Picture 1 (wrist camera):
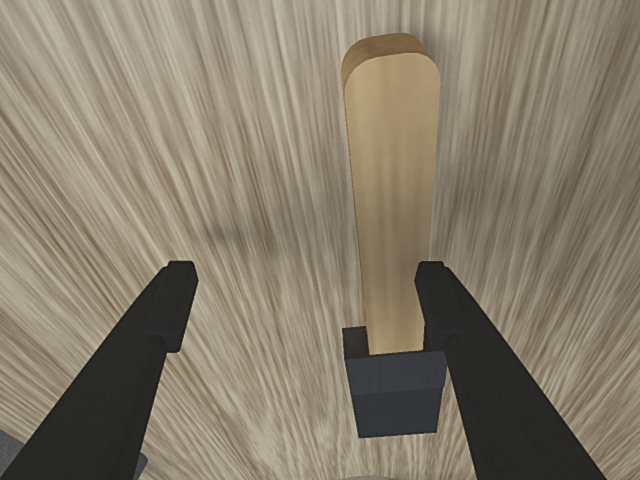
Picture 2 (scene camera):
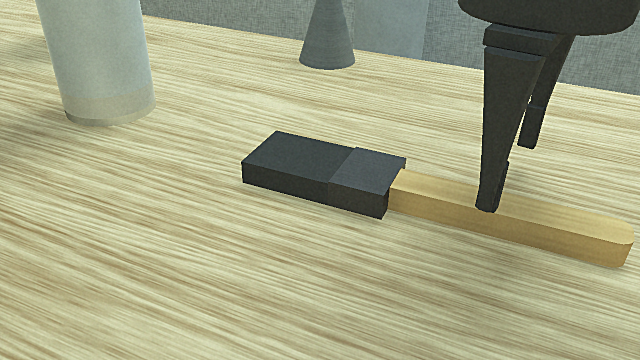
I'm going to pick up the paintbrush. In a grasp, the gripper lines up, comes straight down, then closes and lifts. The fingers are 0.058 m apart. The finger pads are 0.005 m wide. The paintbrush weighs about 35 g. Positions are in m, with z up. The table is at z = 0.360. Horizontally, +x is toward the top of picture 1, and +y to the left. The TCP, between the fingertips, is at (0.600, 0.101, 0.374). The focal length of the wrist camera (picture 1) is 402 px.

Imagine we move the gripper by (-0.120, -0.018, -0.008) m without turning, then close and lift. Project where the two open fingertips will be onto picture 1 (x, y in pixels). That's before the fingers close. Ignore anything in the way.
(289, 429) and (409, 427)

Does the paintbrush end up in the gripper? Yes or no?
No
